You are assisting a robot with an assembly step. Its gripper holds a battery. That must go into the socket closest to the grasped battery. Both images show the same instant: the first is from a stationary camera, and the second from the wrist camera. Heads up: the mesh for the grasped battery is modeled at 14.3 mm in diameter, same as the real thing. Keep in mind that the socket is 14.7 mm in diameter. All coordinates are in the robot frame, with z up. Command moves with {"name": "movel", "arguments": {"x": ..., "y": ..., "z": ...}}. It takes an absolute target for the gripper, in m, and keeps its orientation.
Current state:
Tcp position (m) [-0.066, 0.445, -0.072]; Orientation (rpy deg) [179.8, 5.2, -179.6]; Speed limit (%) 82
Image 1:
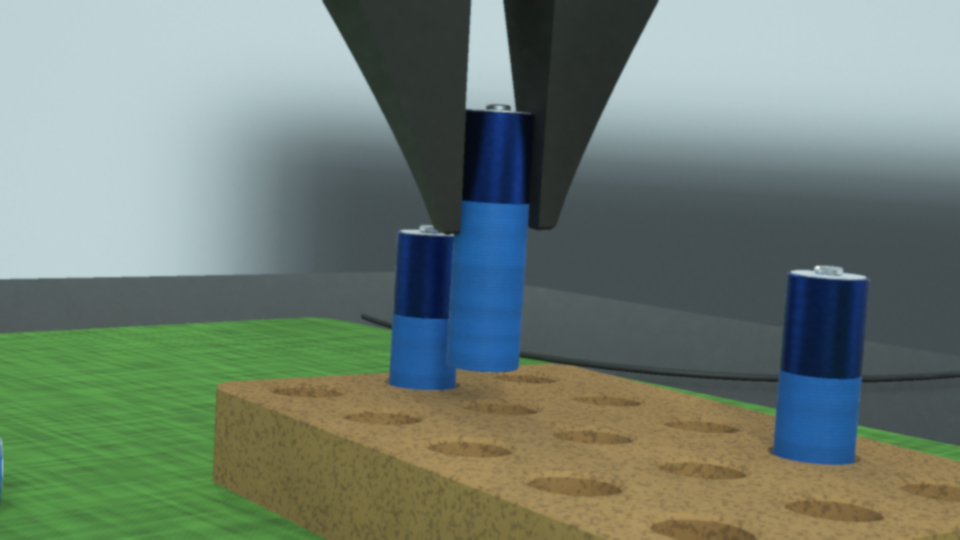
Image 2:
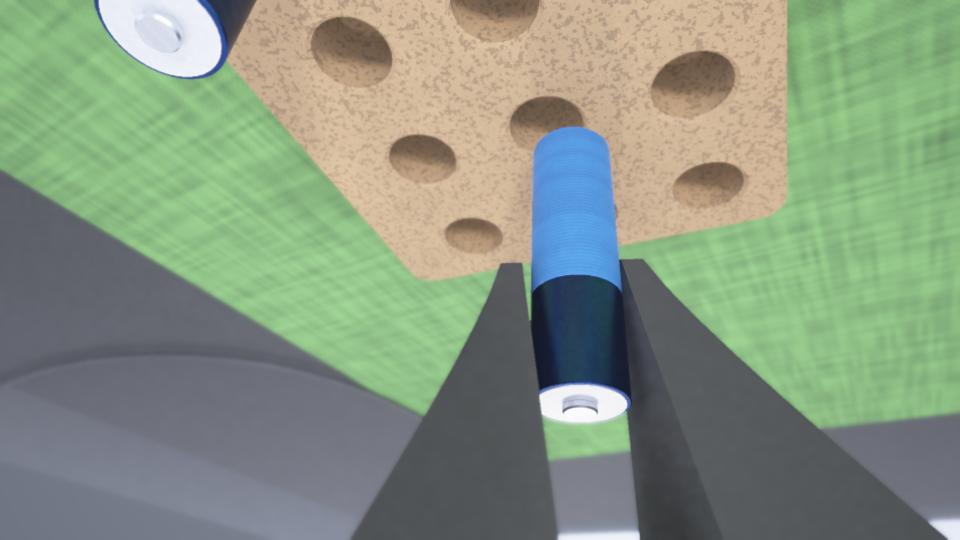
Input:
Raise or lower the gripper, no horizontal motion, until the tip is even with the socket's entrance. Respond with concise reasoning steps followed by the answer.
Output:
Now at [-0.066, 0.445, -0.072]
Move by [0.000, 0.000, -0.008]
x: -0.066 + 0.000 = -0.066
y: 0.445 + 0.000 = 0.445
z: -0.072 - 0.008 = -0.080
=> {"name": "movel", "arguments": {"x": -0.066, "y": 0.445, "z": -0.080}}
